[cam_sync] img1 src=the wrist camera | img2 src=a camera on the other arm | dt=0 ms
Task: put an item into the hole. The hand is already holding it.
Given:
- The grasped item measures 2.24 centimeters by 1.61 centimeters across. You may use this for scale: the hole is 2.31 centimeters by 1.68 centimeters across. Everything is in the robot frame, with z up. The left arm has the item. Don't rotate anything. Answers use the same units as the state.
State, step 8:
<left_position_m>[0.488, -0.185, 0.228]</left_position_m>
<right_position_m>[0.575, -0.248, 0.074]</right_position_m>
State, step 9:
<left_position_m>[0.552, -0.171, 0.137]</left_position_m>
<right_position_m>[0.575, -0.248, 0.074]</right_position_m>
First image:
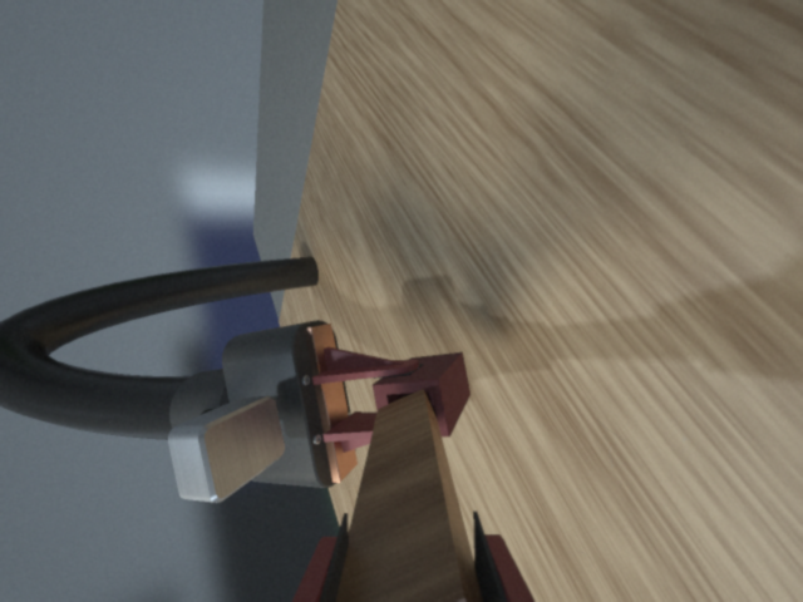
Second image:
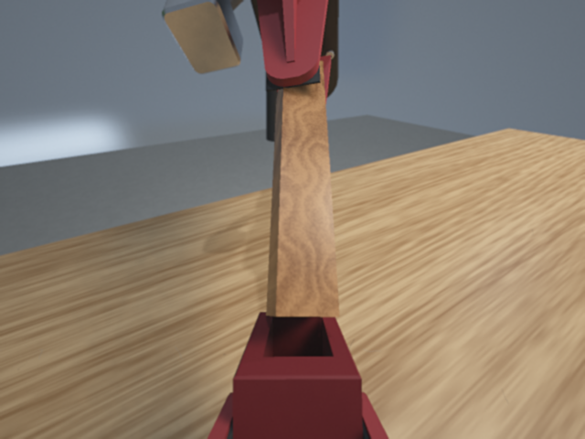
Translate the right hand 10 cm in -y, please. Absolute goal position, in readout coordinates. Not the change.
[0.575, -0.348, 0.074]
